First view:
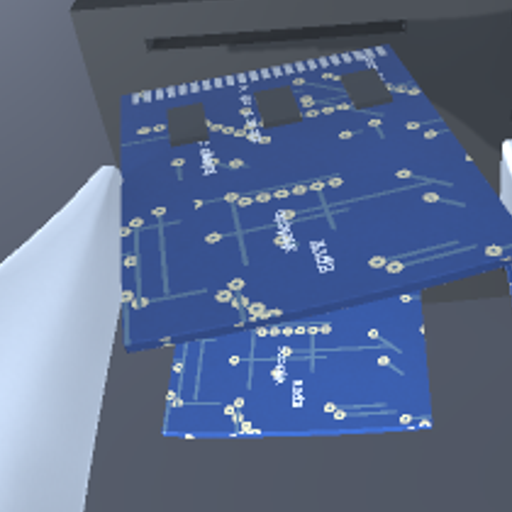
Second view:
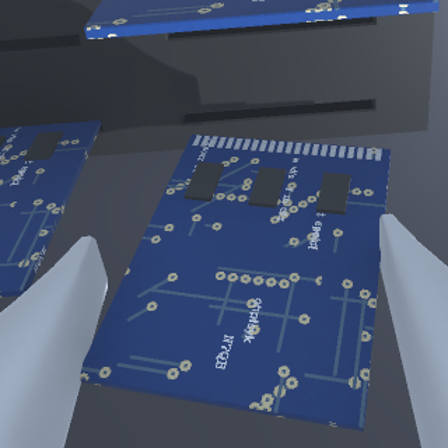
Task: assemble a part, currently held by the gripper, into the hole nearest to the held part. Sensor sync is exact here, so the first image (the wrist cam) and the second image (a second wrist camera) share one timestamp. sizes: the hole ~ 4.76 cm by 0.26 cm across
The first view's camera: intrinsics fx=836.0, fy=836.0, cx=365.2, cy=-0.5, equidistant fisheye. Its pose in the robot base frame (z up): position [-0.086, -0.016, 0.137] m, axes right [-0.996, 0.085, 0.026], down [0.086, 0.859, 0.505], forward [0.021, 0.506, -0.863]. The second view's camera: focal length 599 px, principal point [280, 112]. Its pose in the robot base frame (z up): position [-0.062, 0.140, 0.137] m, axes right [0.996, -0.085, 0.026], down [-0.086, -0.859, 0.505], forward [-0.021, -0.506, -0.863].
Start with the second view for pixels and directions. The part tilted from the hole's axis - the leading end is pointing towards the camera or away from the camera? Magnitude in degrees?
9.0° towards
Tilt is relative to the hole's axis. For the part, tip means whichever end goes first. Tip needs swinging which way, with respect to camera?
Away from the camera.
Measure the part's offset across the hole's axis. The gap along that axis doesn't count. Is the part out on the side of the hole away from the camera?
Yes
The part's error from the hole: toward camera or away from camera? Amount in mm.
Away from camera, 1.0 mm.
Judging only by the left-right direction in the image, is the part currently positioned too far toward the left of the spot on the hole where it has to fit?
No
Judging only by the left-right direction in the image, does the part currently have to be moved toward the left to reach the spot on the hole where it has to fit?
Yes
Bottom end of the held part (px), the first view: [256, 73]
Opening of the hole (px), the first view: [274, 37]
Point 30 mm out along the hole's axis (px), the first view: [261, 143]
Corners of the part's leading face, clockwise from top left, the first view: [123, 94], [386, 44], [386, 52], [125, 103]
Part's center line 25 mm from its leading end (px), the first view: [280, 147]
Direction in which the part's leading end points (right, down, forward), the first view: [-0.25, -0.34, 0.91]
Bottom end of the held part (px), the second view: [288, 143]
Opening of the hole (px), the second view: [278, 112]
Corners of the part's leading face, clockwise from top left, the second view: [193, 133], [389, 148], [388, 153], [194, 138]
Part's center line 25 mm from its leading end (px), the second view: [263, 227]
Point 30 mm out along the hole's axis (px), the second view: [281, 186]
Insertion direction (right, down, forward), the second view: [-0.03, -0.51, 0.86]
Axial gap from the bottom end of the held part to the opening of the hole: 12.8 mm
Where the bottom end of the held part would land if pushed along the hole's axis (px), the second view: [286, 115]
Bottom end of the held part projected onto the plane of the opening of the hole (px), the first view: [262, 33]
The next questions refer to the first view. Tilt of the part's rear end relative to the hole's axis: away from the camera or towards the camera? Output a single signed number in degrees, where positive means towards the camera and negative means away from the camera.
11.8
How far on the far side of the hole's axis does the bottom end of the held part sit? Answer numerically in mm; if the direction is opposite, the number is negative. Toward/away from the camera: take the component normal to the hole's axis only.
-0.5
